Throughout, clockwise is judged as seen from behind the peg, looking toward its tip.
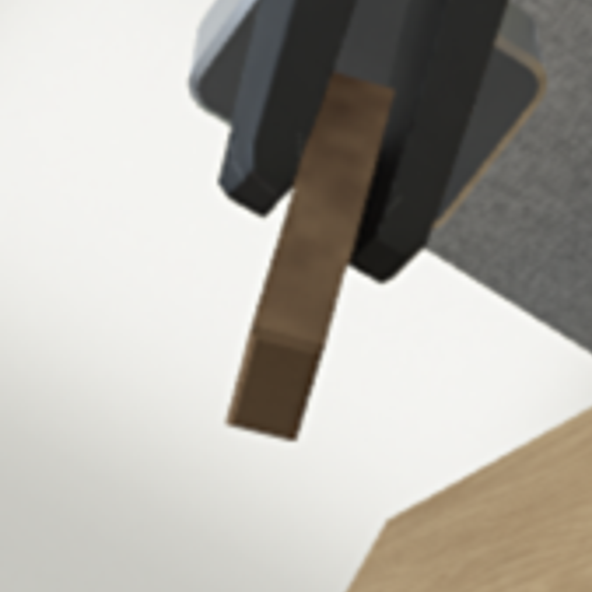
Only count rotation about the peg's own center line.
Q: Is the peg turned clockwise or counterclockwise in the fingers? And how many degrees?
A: 20 deg clockwise
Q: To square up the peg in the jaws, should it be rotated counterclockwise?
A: Yes
